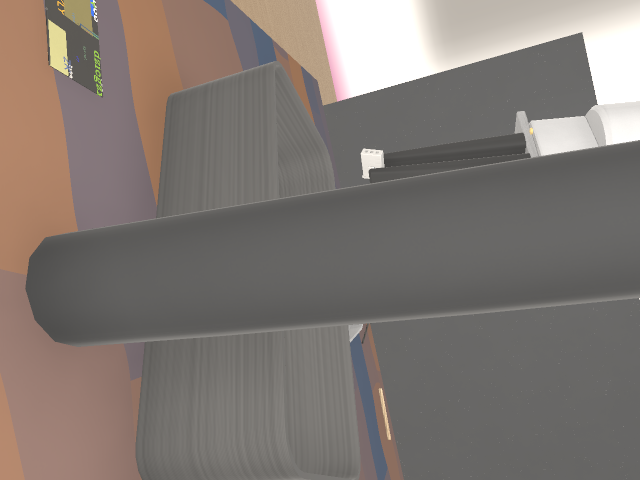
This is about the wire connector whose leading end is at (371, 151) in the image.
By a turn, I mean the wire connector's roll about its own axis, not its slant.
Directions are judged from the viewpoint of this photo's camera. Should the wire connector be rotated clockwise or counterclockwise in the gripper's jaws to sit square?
Counterclockwise
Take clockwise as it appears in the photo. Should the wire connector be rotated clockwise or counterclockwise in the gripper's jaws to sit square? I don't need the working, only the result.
Counterclockwise
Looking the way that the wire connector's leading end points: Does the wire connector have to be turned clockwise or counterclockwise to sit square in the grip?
Clockwise
